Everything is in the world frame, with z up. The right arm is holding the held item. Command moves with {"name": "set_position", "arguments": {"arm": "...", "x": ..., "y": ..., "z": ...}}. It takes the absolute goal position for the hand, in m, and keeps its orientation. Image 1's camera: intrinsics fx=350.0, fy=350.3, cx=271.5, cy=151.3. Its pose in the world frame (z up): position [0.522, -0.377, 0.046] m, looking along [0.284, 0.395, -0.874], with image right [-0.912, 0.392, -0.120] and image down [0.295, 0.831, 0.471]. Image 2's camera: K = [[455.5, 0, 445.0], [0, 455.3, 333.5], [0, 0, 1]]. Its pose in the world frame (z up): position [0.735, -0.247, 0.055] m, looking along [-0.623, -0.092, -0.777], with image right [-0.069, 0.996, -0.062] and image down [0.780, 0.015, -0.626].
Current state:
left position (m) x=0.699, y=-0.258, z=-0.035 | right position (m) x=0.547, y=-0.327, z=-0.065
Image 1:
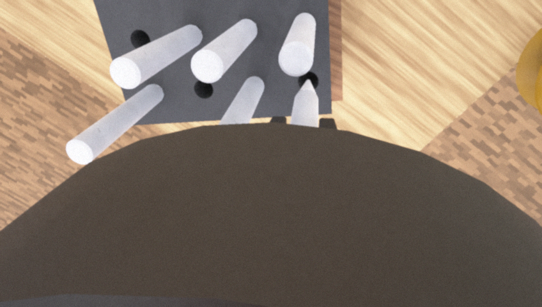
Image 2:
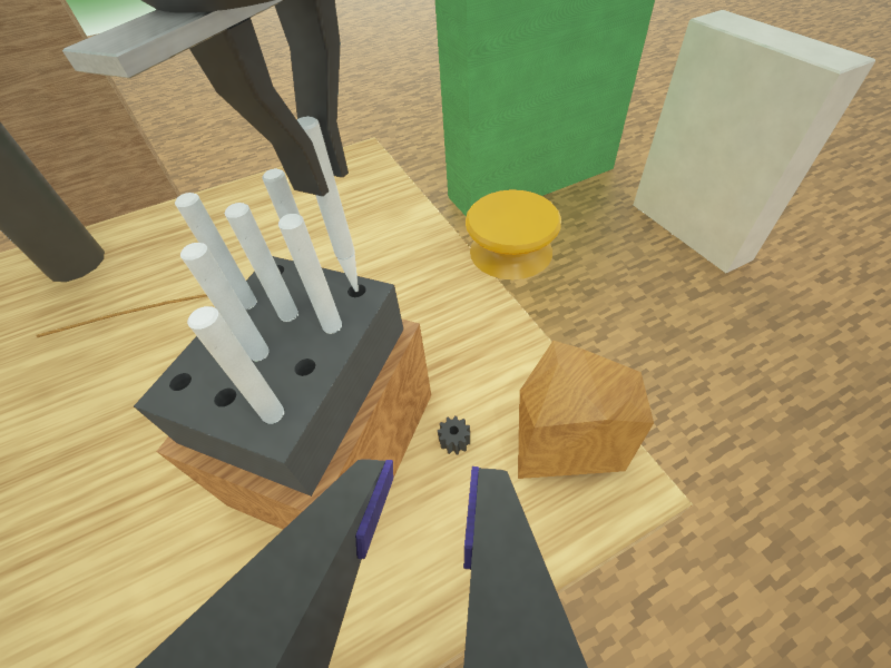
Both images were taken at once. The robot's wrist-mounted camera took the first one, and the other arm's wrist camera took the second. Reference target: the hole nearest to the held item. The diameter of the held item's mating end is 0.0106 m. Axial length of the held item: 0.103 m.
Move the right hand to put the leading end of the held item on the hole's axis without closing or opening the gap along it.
{"name": "set_position", "arguments": {"arm": "right", "x": 0.547, "y": -0.327, "z": -0.065}}
